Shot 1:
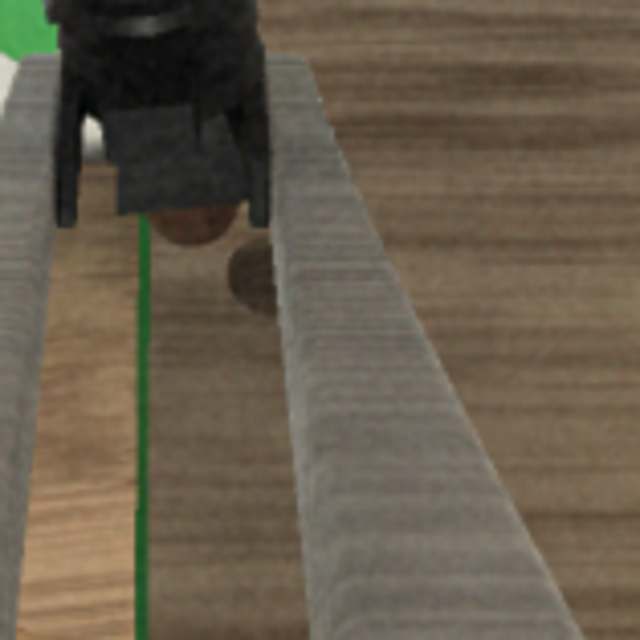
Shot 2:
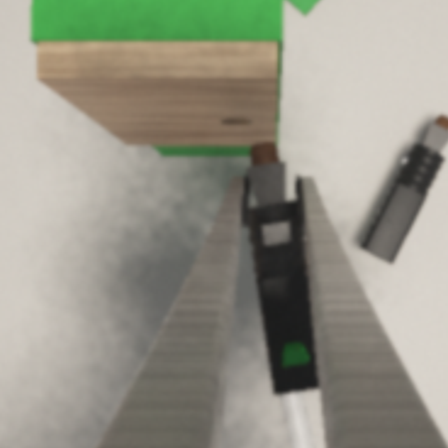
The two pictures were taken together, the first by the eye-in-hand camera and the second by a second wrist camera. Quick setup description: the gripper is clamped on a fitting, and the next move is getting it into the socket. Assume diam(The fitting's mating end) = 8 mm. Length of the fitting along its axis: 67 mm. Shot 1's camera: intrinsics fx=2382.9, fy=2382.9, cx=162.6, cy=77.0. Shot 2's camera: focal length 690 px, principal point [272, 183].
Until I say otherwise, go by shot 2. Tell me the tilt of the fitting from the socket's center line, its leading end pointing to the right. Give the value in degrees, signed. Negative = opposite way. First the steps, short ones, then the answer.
Leading end at [262, 143]
50 mm back along its center line: [290, 322]
If it were straight, that would be at [262, 328]
The difference has a component of 28.3 px to the right
At about 3.66 px/mm, that's 28.3 / 3.66 = 7.7 mm
Its rear end leans asin(7.7 / 50) = 9° that way, so its leading end points to the left
Final answer: -9

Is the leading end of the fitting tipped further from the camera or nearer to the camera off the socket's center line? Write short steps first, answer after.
If it were straight, the fitting would be seen about 81° from end-on
It's seen about 87° from end-on
Its rear end leans 87 - 81 = 6° further from the camera, so its leading end points nearer to the camera
Final answer: nearer
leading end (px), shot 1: [195, 220]
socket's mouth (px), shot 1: [279, 274]
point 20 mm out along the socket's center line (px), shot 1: [288, 113]
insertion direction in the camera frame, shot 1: [0.00, 0.69, 0.72]
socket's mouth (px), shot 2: [236, 121]
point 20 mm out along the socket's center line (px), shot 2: [236, 194]
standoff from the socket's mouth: 5.7 mm
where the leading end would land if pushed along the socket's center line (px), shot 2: [262, 122]
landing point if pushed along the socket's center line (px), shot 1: [195, 264]

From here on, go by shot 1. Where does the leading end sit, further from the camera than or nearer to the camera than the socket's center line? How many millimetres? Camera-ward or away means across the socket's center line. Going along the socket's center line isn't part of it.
further, 0.8 mm
